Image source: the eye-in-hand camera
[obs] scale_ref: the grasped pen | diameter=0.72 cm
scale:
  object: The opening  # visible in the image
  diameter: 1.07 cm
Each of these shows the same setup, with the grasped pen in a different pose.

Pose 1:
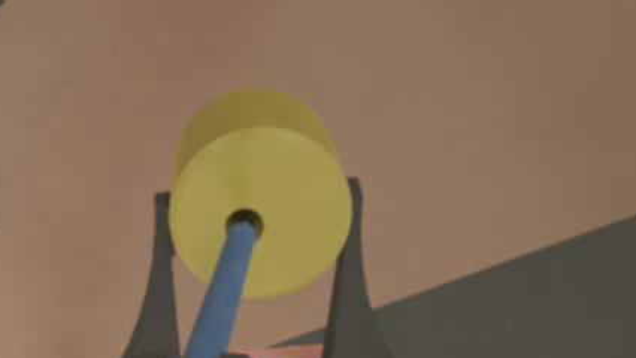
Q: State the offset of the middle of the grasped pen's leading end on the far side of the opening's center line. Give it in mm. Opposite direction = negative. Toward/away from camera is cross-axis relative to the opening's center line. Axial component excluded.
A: -3
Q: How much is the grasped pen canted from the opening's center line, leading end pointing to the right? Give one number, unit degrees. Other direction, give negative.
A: 6
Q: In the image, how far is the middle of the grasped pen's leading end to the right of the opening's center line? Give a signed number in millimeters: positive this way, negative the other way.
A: 1
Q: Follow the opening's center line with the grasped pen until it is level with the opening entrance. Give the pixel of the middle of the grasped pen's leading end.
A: [245, 216]
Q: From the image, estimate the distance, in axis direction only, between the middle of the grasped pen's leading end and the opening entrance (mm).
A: 4

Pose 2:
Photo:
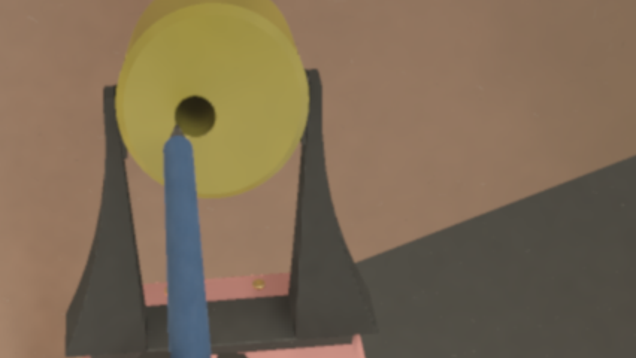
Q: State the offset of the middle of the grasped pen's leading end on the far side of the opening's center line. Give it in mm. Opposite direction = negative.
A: 0
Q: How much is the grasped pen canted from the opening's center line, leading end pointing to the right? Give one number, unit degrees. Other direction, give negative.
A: -3
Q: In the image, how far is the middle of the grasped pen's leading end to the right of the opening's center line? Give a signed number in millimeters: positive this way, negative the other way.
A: -5
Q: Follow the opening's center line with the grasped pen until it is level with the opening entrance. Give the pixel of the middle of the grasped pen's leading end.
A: [177, 117]
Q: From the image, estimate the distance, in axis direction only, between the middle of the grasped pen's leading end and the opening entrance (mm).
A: 6

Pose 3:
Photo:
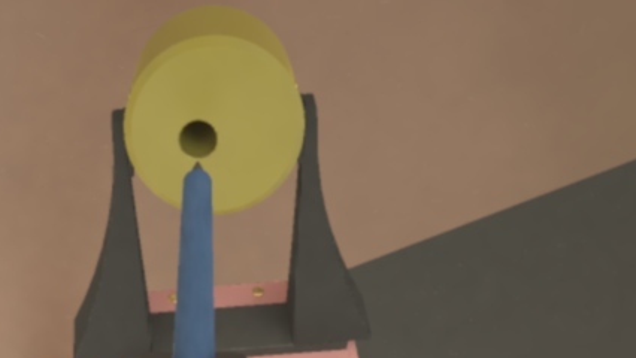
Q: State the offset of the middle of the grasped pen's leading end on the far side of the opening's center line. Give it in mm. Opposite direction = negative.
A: 0
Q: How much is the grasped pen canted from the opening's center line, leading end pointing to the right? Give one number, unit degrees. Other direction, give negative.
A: 0
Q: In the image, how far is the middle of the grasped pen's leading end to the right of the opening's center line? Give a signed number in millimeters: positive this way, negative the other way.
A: 0
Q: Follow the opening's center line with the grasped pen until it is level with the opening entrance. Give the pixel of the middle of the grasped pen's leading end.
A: [198, 139]
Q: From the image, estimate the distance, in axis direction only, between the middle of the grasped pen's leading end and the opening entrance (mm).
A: 18

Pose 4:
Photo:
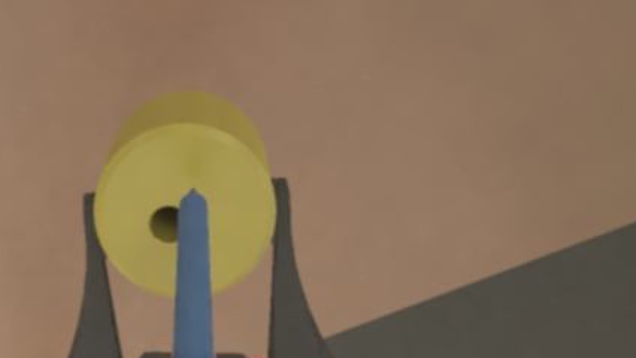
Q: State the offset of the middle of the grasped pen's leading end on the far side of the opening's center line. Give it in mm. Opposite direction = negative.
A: -11
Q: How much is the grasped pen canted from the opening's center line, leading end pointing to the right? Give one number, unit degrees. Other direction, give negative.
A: -1
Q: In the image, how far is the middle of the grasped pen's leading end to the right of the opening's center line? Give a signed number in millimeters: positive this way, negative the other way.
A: 6
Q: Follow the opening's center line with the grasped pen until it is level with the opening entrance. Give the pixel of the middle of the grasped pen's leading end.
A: [193, 185]
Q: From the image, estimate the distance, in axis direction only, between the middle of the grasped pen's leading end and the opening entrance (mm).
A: 3

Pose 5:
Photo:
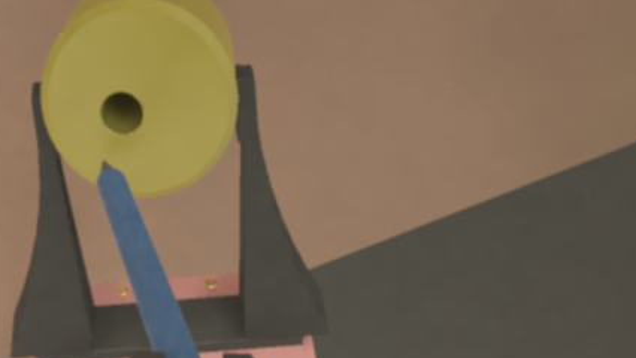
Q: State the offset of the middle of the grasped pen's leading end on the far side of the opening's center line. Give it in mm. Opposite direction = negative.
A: 12
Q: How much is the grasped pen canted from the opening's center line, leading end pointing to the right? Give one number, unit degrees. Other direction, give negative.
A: -13
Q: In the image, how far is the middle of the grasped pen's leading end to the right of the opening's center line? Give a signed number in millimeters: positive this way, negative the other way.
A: -1
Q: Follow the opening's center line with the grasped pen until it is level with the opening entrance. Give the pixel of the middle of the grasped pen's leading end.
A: [105, 156]
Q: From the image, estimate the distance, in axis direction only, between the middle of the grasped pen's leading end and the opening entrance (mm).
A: 4

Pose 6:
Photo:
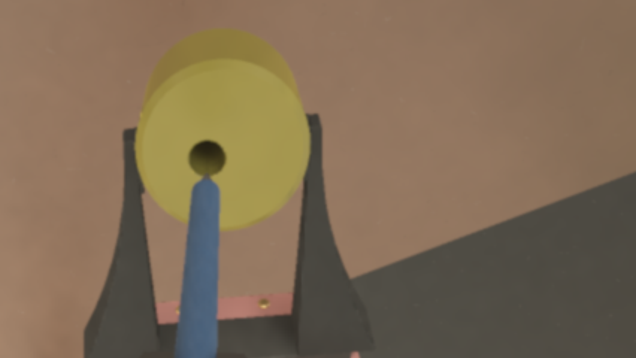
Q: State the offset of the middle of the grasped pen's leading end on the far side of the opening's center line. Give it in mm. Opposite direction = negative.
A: -4
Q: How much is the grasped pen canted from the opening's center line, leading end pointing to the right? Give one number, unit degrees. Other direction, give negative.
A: 1
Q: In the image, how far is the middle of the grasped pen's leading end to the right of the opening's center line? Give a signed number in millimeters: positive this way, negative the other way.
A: 0
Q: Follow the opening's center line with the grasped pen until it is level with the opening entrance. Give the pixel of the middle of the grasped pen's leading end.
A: [207, 145]
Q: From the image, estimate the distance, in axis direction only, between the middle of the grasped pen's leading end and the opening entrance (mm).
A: 22

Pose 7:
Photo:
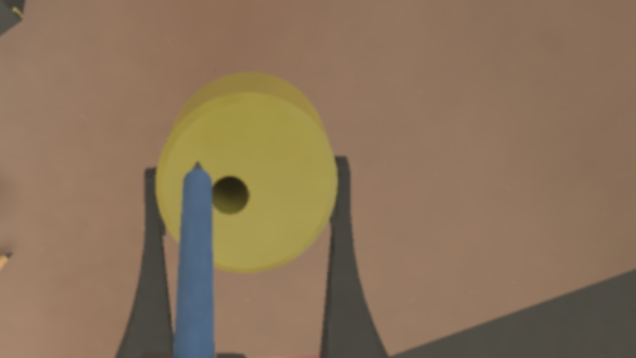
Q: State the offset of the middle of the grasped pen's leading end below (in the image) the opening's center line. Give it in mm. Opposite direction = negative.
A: -11
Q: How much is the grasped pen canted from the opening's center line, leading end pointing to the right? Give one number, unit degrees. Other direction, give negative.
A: -3
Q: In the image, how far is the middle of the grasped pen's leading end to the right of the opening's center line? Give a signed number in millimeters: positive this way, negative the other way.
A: -8
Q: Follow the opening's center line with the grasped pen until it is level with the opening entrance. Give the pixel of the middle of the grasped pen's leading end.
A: [199, 154]
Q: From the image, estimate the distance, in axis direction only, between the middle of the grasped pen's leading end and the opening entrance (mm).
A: 10

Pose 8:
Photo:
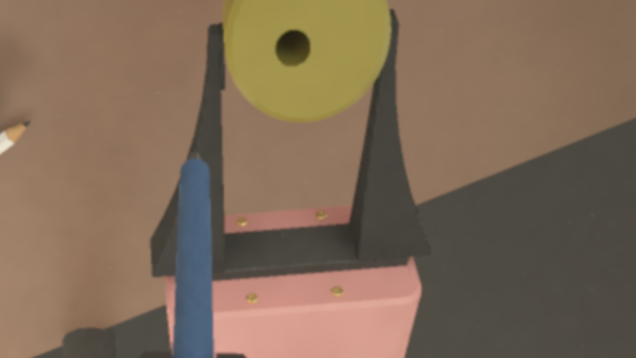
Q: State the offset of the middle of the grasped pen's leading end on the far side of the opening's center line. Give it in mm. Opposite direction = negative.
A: 6
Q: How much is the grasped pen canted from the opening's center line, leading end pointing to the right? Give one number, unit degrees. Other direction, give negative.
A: 0
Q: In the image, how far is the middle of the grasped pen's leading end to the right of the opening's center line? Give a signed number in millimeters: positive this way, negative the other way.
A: -31
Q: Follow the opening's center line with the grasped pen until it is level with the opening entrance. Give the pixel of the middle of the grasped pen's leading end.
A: [196, 86]
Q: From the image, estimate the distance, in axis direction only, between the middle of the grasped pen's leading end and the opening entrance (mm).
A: 56
